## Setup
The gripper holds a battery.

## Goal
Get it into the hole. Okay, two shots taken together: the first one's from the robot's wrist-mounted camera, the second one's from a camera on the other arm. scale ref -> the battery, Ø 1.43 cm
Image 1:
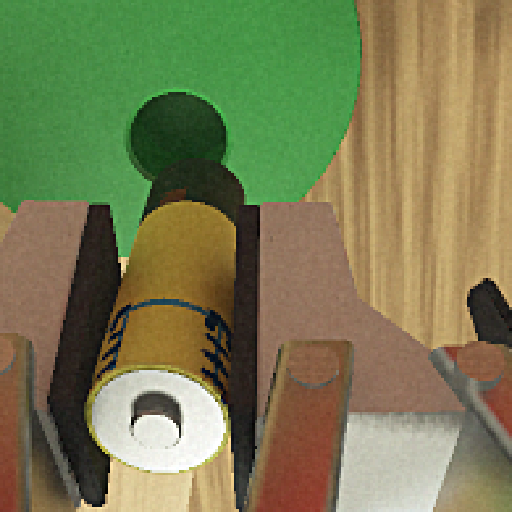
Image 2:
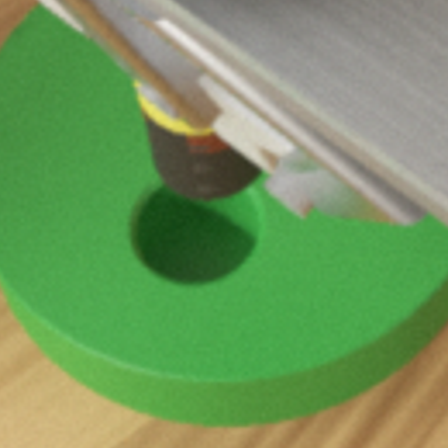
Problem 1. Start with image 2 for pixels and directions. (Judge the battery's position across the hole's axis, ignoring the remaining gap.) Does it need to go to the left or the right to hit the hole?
left
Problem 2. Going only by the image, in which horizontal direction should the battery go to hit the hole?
Leftward
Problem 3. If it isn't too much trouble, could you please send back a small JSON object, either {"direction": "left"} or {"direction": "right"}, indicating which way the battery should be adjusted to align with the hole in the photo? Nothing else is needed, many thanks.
{"direction": "left"}
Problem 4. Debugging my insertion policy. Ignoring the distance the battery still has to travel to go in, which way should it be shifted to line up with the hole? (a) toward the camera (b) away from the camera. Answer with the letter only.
b
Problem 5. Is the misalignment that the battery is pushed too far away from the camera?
No
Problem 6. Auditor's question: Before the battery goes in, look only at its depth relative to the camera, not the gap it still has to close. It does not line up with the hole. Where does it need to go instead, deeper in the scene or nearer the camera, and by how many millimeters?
Deeper in the scene, 4 mm
